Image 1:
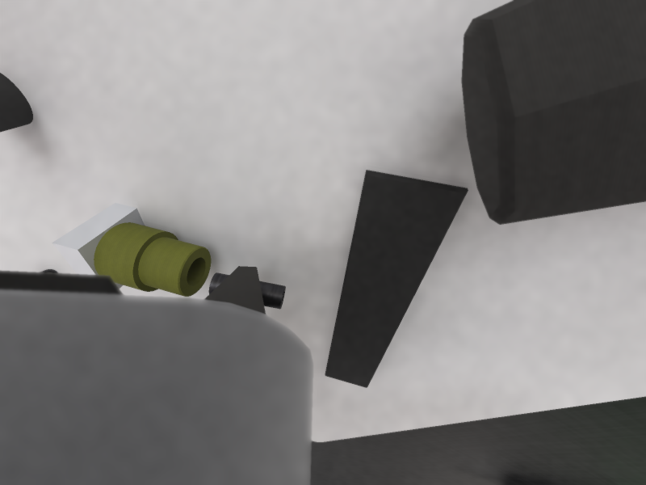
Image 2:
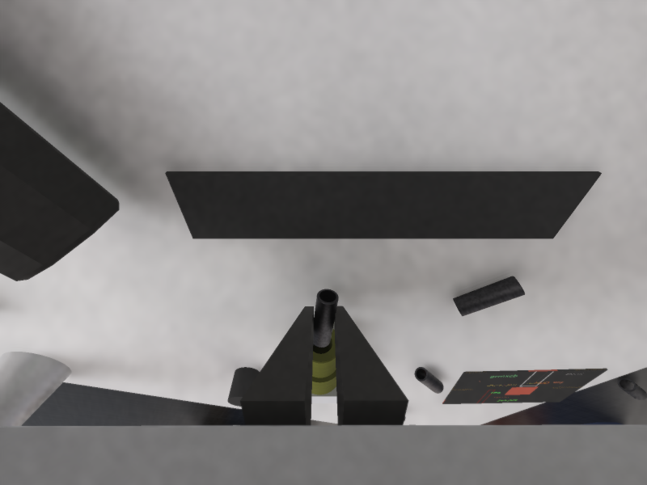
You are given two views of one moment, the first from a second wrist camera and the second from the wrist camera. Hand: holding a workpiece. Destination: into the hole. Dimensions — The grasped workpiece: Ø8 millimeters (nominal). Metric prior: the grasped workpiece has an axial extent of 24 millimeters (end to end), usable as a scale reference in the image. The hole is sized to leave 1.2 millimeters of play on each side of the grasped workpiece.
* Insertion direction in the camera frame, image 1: [-0.97, -0.24, 0.11]
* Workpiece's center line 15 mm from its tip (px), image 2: (325, 313)
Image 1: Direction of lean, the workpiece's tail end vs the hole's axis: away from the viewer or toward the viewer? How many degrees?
8° away
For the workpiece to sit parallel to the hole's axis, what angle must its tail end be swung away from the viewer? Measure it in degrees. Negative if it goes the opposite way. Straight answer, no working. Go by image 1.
-8
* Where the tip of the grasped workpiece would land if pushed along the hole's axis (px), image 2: (320, 349)
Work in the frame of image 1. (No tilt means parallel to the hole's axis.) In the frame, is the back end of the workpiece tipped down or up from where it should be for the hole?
up
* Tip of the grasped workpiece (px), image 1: (214, 284)
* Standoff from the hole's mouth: 8.5 mm
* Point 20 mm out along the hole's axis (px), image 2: (322, 316)
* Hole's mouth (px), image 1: (196, 271)
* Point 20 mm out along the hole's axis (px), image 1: (249, 286)
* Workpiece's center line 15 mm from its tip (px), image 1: (257, 292)
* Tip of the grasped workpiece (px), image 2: (320, 338)
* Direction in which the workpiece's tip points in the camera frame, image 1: [-0.98, -0.20, -0.05]
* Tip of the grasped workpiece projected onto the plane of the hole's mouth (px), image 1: (191, 277)
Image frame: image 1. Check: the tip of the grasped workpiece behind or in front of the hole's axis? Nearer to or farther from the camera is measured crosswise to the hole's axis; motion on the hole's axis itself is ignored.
In front
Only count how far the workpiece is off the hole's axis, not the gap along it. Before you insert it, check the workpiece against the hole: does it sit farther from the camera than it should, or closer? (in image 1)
Closer
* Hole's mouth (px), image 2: (320, 342)
